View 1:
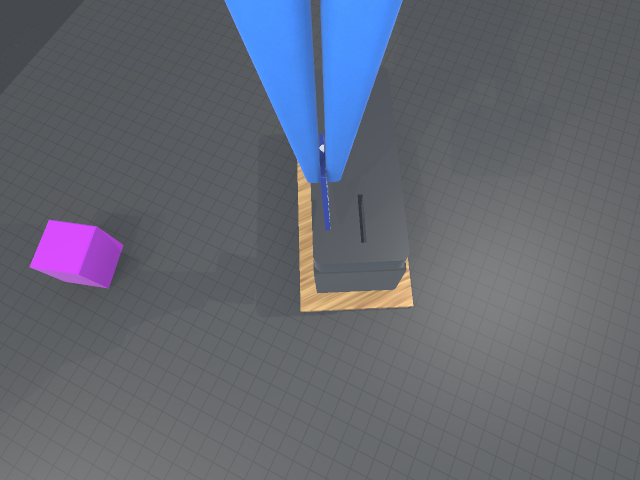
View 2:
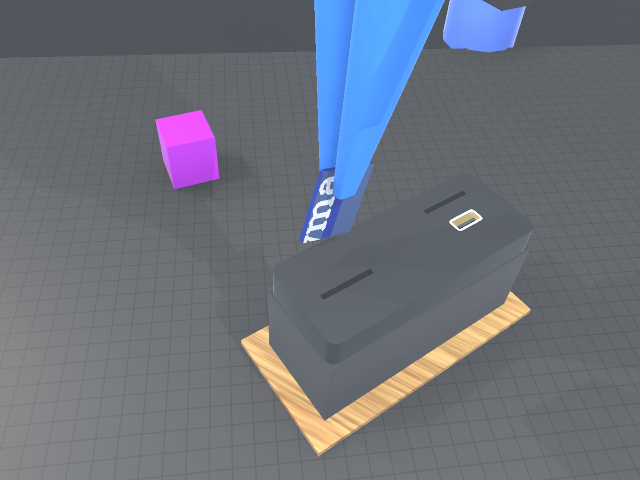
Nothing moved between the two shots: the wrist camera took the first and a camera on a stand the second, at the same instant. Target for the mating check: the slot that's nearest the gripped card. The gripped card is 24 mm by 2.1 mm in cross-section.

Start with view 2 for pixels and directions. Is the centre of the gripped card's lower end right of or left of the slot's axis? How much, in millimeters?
10.5 mm left

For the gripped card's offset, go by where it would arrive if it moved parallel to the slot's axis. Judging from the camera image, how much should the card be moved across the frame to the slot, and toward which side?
10.5 mm toward the right

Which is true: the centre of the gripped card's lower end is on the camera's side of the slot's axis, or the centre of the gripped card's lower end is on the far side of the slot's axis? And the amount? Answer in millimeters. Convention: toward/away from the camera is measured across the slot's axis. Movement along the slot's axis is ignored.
12.4 mm to the far side

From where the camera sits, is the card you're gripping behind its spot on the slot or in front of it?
Behind

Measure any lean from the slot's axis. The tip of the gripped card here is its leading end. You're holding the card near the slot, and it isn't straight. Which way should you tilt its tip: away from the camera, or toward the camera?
away

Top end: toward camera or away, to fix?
toward
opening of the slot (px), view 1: [362, 218]
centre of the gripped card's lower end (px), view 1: [326, 208]
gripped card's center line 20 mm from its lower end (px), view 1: [324, 176]
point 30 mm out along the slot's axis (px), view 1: [366, 189]
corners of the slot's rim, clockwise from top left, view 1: [357, 194], [362, 194], [366, 242], [361, 242]
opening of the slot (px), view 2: [347, 283]
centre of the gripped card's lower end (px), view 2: [325, 236]
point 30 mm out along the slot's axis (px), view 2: [354, 231]
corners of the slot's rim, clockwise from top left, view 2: [319, 295], [370, 268], [374, 272], [323, 300]
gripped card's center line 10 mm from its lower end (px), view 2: [331, 215]
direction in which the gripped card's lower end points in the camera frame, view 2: [-0.25, 0.79, 0.56]
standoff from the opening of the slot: 12.4 mm
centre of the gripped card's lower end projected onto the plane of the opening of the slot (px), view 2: [323, 256]
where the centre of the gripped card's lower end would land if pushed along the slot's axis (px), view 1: [327, 219]
